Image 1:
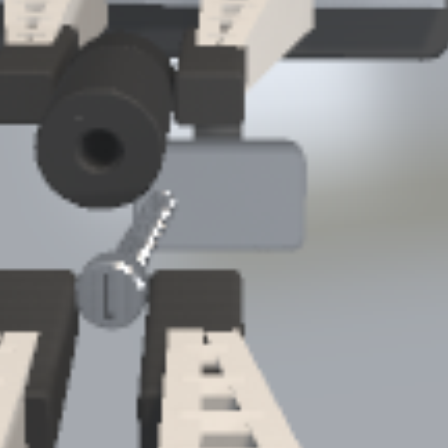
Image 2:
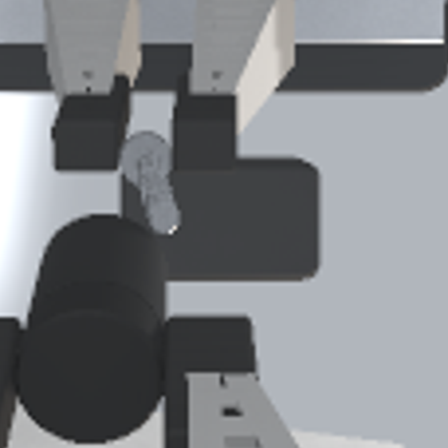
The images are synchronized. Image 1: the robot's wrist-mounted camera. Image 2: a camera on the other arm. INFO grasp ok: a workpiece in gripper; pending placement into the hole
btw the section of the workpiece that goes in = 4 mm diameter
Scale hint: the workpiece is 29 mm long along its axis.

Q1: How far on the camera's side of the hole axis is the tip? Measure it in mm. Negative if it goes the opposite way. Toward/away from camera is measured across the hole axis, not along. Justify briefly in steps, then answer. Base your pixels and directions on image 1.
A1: Tip at [162, 204], hole at [98, 151]
Gap along the axis ≈ 0.4 mm
Pushed straight in, it lands at [162, 202]
Its miss has a component of 35.0 px further from the camera
Scale that way ≈ 7.44 px/mm
Offset = 35.0 / 7.44 = 4.7 mm
Answer: -4.7

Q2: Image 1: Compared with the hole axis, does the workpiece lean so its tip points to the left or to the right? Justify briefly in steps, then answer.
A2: Tip at [162, 204]
20 mm back along its center line: [127, 263]
If it were straight, that would be at [148, 275]
The difference has a component of 23.0 px to the left
At about 9.05 px/mm, that's 23.0 / 9.05 = 2.5 mm
Its back end leans asin(2.5 / 20) = 7° that way, so its tip points to the right
Answer: right

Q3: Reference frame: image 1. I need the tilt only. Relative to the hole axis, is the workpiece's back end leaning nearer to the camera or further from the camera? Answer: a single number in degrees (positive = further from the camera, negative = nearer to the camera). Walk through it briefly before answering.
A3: Tip at [162, 204]
20 mm back along its center line: [127, 263]
If it were straight, that would be at [148, 275]
The difference has a component of 5.5 px nearer to the camera
At about 8.24 px/mm, that's 5.5 / 8.24 = 0.7 mm
Its back end leans asin(0.7 / 20) = 2° that way, so its tip points further from the camera
Answer: -2

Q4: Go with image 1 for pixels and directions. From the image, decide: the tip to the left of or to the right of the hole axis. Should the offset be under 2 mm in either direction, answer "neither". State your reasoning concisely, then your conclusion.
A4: Tip at [162, 204], hole at [98, 151]
Gap along the axis ≈ 0.4 mm
Pushed straight in, it lands at [162, 202]
Its miss has a component of 74.5 px to the right
Scale that way ≈ 8.04 px/mm
Offset = 74.5 / 8.04 = 9.3 mm
Answer: right

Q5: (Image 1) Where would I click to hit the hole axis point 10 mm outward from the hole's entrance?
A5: [88, 181]

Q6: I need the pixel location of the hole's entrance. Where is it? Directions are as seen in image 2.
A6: [104, 271]

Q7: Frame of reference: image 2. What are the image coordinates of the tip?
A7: [164, 219]

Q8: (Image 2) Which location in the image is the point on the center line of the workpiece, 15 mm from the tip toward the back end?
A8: [153, 183]

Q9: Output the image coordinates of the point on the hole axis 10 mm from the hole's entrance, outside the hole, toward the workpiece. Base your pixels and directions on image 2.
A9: [108, 239]

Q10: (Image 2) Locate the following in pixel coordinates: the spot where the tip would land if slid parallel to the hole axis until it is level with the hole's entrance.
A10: [164, 220]
